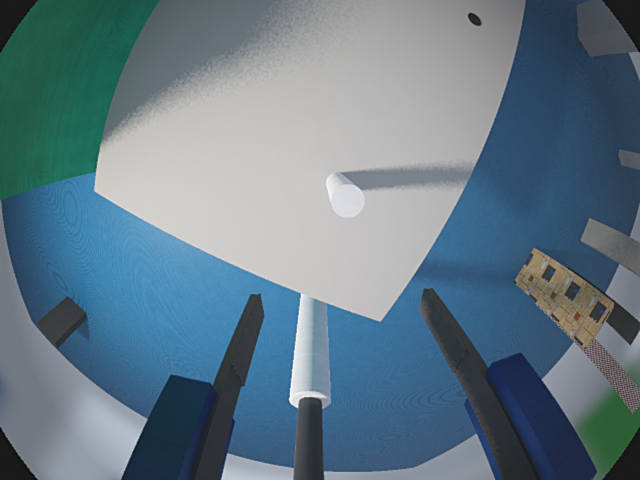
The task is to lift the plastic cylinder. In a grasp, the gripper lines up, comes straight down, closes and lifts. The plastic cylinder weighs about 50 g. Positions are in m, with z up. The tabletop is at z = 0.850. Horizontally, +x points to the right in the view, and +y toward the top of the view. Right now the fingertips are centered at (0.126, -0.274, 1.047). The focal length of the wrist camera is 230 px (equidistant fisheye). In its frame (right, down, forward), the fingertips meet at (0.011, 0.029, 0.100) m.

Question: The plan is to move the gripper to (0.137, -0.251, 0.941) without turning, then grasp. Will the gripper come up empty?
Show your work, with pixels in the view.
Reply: Open fingertips: (302, 204) and (388, 203)
Their height above the table: 0.091 m
Way in: clear.
The fingers overlap it by 0.025 m from their tips.
Width at the pads: 0.024 m
Once gripped, the pads press on it about 5° from head-on.
Weight: about 50 g
Center of mass: (340, 189), 0.007 m horizontally from the middle of where it's gripped
The pads can hold that.
Answer: No.

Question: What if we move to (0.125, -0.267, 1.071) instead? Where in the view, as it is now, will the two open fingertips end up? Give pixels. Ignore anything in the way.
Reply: (244, 328) and (444, 319)

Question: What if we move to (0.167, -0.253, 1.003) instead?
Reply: (345, 229) and (455, 228)

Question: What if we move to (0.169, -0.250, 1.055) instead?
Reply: (365, 264) and (510, 256)

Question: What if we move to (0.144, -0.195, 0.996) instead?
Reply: (305, 128) and (427, 134)
